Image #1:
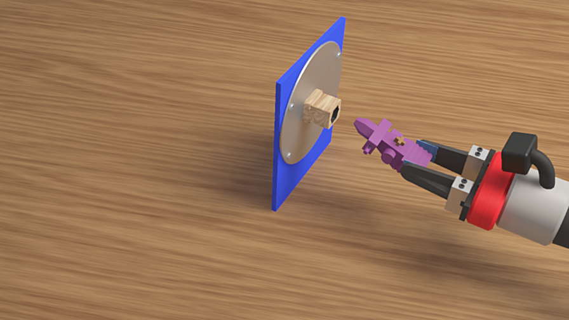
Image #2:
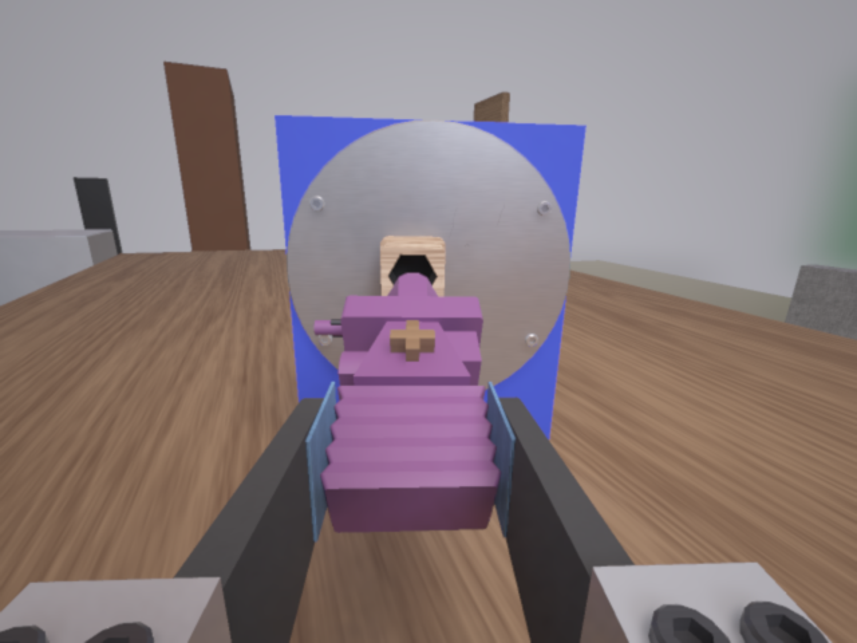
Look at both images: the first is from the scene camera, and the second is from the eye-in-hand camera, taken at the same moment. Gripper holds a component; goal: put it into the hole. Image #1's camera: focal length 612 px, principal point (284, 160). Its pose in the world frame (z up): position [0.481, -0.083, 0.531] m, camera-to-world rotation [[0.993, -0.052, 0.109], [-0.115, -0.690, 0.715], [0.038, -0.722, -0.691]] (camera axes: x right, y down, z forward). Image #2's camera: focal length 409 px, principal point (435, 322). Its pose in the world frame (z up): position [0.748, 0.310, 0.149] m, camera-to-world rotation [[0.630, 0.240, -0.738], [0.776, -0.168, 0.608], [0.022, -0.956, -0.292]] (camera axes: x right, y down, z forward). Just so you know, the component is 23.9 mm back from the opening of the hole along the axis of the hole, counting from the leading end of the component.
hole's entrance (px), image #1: (334, 114)
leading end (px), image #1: (355, 120)
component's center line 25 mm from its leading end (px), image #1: (374, 134)
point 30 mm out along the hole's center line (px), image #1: (360, 124)
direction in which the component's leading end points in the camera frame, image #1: [-0.80, -0.59, 0.08]
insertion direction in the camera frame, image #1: [-0.87, -0.36, 0.33]
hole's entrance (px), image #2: (412, 276)
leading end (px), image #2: (412, 281)
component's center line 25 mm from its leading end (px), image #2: (412, 322)
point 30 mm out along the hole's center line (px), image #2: (412, 291)
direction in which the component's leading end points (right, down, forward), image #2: [-0.04, -0.60, 0.80]
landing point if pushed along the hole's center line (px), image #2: (412, 270)
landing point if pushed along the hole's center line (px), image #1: (335, 112)
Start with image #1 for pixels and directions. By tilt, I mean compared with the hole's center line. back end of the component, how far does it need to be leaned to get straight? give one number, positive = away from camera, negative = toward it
-14°
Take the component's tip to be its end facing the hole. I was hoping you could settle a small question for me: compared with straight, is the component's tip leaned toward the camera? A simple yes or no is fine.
Yes
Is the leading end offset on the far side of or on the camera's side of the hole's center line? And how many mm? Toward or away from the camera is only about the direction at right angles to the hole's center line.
1.5 mm to the camera's side
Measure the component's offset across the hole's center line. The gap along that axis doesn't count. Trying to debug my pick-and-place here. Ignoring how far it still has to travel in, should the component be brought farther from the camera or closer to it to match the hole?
Farther
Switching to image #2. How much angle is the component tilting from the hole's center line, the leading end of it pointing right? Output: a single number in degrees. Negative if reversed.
0
